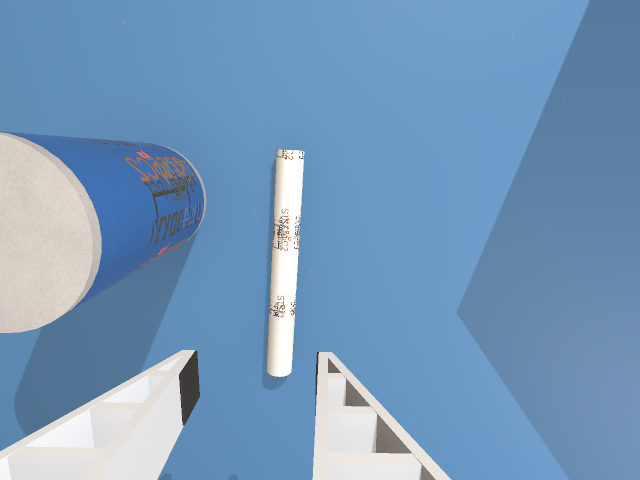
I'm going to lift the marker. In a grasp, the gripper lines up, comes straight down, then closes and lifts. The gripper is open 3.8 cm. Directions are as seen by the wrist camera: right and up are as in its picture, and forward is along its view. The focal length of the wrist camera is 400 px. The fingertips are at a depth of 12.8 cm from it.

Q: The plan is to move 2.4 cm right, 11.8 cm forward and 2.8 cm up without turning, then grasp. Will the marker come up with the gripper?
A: No

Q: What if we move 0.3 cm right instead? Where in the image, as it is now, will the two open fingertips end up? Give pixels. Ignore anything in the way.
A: (207, 373) and (325, 375)

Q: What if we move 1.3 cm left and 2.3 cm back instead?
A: (125, 402) and (268, 404)

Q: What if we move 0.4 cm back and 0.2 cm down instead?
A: (195, 383) and (316, 385)

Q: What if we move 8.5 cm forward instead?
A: (247, 319) and (318, 320)
